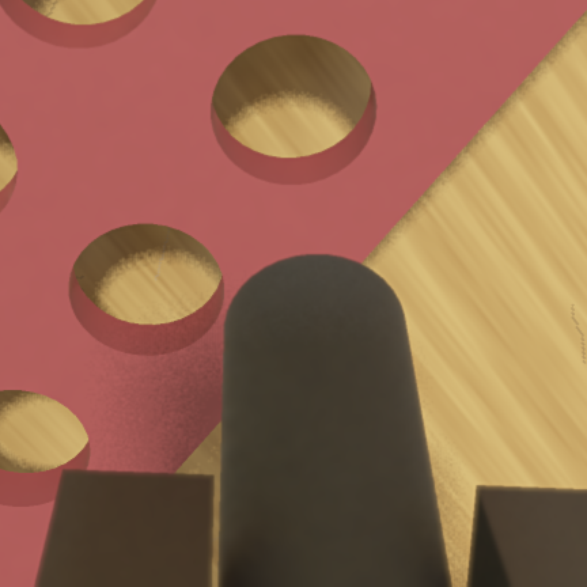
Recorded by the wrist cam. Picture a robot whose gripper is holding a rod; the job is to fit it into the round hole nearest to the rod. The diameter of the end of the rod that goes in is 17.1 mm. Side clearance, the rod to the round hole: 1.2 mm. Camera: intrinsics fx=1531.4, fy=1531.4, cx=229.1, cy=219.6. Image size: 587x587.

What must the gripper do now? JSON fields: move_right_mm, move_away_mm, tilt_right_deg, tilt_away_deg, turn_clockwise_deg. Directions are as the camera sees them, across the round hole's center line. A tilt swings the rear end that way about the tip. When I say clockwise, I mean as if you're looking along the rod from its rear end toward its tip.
{"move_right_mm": 0.4, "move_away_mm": -2.6, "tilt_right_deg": 1, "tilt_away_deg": 1, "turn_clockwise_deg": 0}
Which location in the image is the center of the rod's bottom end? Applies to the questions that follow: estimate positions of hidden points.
[314, 327]
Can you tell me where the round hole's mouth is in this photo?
[293, 111]
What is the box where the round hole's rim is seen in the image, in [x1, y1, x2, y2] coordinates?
[210, 34, 376, 185]
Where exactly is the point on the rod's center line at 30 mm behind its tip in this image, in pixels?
[329, 535]
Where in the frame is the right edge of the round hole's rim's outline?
[376, 102]
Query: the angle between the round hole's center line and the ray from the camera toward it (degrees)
26°
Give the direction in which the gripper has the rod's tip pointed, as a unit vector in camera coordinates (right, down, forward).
[0.01, -0.47, 0.88]
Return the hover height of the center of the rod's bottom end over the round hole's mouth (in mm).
42 mm
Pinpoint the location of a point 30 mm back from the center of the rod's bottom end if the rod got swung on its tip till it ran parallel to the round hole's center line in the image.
[338, 542]
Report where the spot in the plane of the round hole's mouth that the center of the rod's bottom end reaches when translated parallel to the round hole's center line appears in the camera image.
[292, 132]
